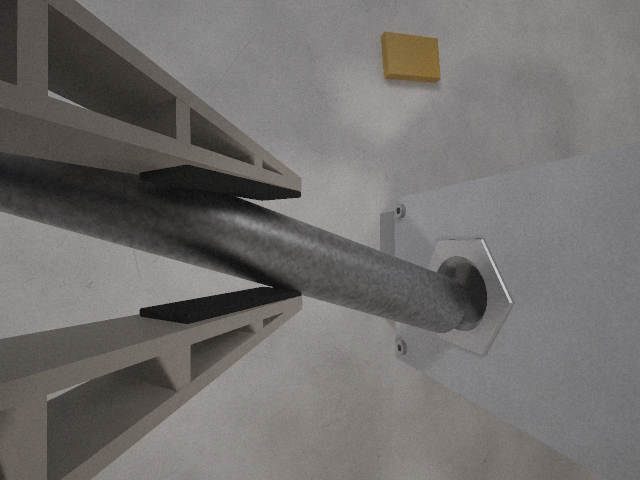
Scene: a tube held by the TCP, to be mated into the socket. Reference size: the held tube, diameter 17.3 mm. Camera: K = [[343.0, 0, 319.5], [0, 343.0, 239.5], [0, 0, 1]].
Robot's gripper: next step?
Tilt the tube's tail end 16.5 degrees toward the bottom of the picture and 10.0 degrees to the far side, pivoting on its tip. Move the tube 3 mm toward the top of the picture and 4 mm to the near side. Then slide it straight in.
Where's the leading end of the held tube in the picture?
x=442, y=304
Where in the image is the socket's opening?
x=458, y=293
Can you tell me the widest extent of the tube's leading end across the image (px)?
56
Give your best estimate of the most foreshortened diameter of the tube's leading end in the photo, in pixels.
43
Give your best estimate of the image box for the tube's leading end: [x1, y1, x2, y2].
[421, 277, 466, 333]
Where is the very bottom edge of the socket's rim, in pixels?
x=462, y=325
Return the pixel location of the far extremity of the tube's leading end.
x=422, y=304
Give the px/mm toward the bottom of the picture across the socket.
3.4
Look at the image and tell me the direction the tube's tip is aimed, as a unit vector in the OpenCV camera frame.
[0.86, 0.31, 0.41]
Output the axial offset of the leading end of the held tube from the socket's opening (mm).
3
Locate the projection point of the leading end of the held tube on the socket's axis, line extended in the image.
x=449, y=293
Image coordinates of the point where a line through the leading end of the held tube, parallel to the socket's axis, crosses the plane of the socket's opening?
x=450, y=304
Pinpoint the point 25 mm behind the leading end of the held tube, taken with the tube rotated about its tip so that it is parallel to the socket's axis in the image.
x=369, y=310
